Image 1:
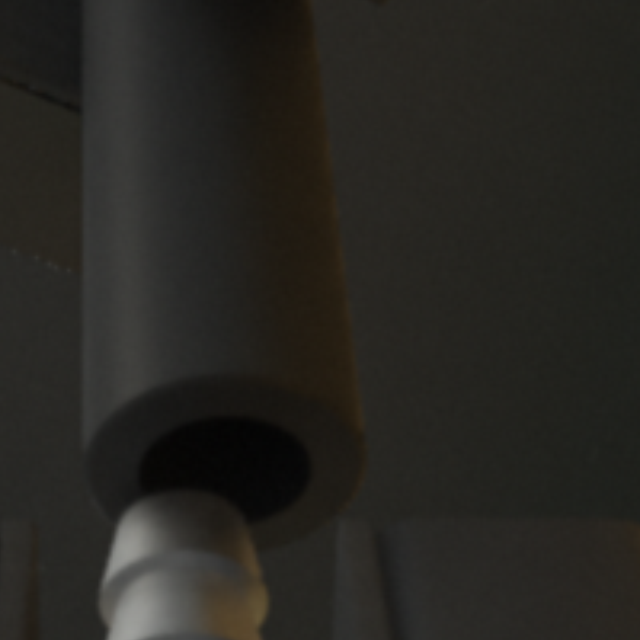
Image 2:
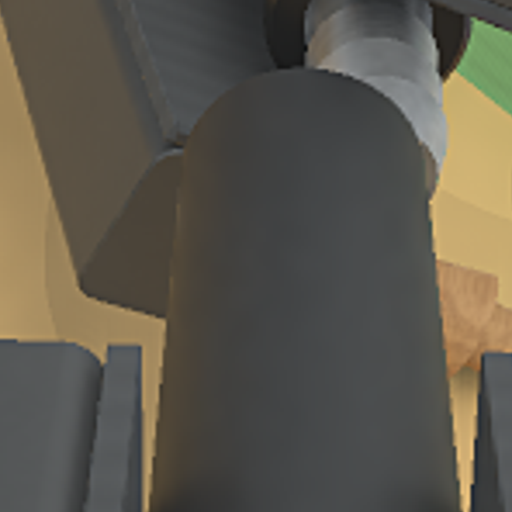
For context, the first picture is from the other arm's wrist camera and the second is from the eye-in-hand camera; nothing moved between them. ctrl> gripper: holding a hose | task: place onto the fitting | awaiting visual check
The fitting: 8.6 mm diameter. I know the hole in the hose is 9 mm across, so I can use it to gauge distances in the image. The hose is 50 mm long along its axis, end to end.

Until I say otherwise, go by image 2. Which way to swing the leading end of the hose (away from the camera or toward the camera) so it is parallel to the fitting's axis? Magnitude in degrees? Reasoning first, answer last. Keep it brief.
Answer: Leading end at [302, 176]
30 mm back along its center line: [304, 475]
If it were straight, that would be at [312, 492]
The difference has a component of 16.9 px toward the camera
At about 16.52 px/mm, that's 16.9 / 16.52 = 1.0 mm
Its tail end leans asin(1.0 / 30) = 2° that way, so its leading end points away from the camera
Answer: Toward, 2°

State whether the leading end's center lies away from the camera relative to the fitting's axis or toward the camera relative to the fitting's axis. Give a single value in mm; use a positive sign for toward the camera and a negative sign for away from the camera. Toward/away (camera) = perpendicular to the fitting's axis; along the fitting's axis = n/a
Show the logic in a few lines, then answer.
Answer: Image 2: leading end at [302, 176], fitting at [382, 177]
Image 1: leading end at [224, 473], fitting at [182, 532]
Let g be the gap along the axis, d the offset away from image 2's camera, and s the offset to the right in image 2
s ≈ -4.7 mm
In image 2 it looks -0.5 mm out along the axis: 0.51 g + 0.86 d + 0.03 s = -0.5
In image 1 it looks 3.0 mm out along the axis: 0.77 g - 0.38 d - 0.52 s = 3.0
Solving: g = 0.4 mm, d = -0.7 mm
Answer: 0.7

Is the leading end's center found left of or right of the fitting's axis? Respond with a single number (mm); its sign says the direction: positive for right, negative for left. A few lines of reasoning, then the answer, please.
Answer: Leading end at [302, 176], fitting at [382, 177]
Gap along the axis ≈ 0.4 mm
Pushed straight on, it lands at [302, 172]
Its miss has a component of 78.9 px left
Scale that way ≈ 16.77 px/mm
Offset = 78.9 / 16.77 = 4.7 mm
Answer: -4.7
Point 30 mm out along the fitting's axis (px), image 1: [177, 166]
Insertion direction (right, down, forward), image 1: [-0.01, 0.73, -0.68]
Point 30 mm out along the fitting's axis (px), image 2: [410, 492]
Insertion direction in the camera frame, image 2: [0.02, -0.52, 0.85]
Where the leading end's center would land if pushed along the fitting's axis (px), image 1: [225, 479]

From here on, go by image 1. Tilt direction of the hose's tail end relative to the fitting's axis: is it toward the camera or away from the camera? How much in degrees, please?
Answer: Toward, 2°

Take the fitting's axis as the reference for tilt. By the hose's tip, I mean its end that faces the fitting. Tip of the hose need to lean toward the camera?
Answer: Yes
